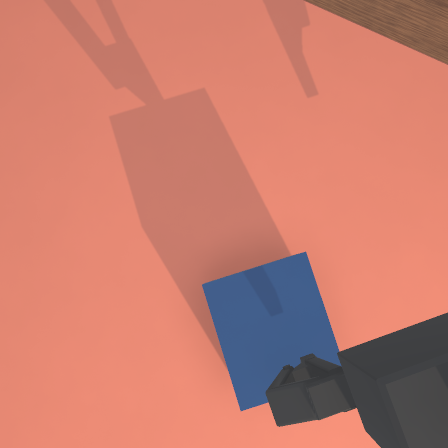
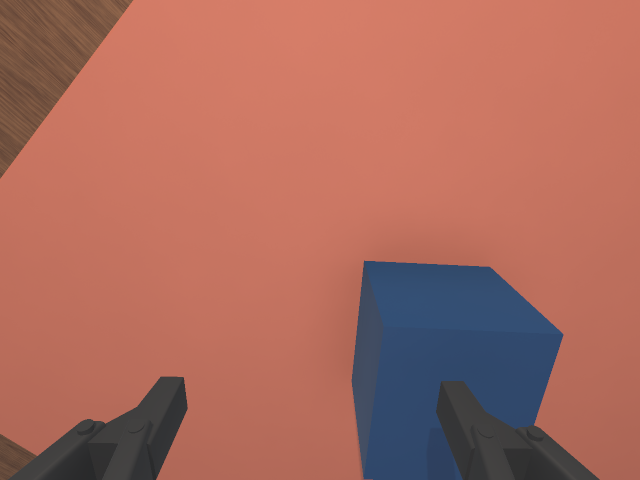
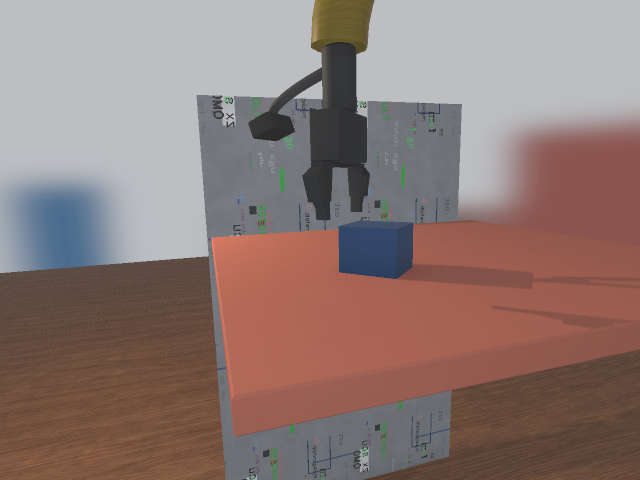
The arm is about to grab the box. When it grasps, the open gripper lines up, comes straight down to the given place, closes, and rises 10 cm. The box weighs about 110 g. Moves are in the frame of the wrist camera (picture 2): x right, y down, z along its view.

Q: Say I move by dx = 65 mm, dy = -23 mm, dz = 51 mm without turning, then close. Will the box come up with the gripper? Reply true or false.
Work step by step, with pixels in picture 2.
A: Open fingertips: (350, 307) and (533, 310)
Their height above the table: 31 mm
Way in: clear.
The fingers overlap it by 37 mm from their tips.
Width at the pads: 75 mm
Once gripped, the pads press on it head-on.
Weight: about 110 g
Center of mass: (432, 363), 32 mm horizontally from the middle of where it's gripped
The pads can hold that.
Answer: true

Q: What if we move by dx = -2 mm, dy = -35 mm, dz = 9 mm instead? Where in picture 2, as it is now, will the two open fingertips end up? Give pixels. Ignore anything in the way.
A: (188, 294) and (425, 299)

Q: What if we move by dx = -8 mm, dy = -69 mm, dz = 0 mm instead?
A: (165, 208) and (417, 214)

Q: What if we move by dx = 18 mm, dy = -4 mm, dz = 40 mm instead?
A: (253, 349) and (447, 352)

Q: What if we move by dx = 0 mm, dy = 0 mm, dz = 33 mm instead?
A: (212, 363) and (415, 366)

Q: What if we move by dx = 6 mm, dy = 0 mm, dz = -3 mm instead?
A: (199, 397) and (457, 401)

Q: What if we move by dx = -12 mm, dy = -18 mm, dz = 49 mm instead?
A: (198, 316) and (383, 319)

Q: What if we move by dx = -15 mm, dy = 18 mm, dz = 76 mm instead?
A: (207, 370) and (370, 372)
